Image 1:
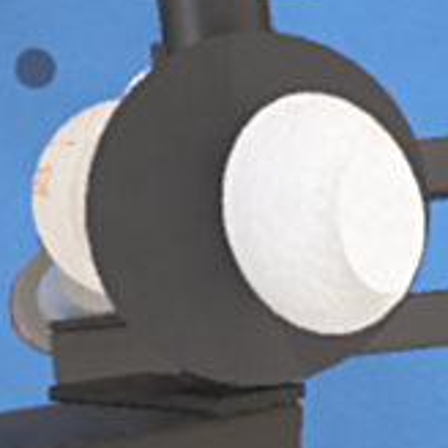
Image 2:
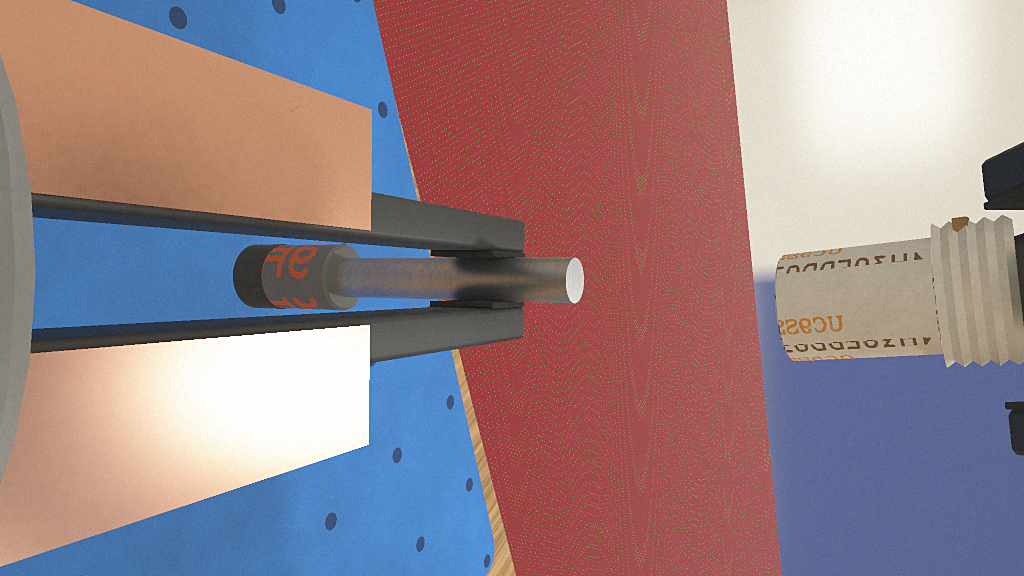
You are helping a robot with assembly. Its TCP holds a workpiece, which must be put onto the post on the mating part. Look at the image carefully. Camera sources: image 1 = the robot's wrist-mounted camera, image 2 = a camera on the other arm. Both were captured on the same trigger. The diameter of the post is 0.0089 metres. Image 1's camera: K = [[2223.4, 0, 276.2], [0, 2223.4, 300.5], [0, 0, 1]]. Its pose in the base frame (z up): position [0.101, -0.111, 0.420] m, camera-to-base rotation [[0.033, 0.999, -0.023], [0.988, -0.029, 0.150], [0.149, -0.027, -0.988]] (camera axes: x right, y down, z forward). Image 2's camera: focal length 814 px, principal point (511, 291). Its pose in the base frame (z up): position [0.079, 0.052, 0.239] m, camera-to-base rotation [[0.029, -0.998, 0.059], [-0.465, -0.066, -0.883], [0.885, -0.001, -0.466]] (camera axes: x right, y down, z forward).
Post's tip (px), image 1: (98, 270)
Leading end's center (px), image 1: (131, 198)
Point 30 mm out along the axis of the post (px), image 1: (119, 252)
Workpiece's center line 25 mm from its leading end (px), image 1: (184, 202)
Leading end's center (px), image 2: (789, 307)
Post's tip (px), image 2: (575, 280)
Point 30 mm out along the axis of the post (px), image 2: (730, 282)
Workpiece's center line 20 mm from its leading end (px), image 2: (918, 297)
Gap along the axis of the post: 40 mm
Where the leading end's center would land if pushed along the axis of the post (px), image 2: (573, 302)
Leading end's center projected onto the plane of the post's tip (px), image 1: (101, 232)
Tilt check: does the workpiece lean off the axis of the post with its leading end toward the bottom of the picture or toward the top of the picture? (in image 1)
Up
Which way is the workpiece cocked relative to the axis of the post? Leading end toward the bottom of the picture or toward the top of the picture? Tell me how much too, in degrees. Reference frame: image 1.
Up, 6°
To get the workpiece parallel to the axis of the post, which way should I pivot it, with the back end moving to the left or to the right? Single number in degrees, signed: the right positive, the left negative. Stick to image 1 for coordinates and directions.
-5
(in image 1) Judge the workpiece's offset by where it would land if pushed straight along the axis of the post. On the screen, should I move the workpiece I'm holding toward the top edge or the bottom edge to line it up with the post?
bottom
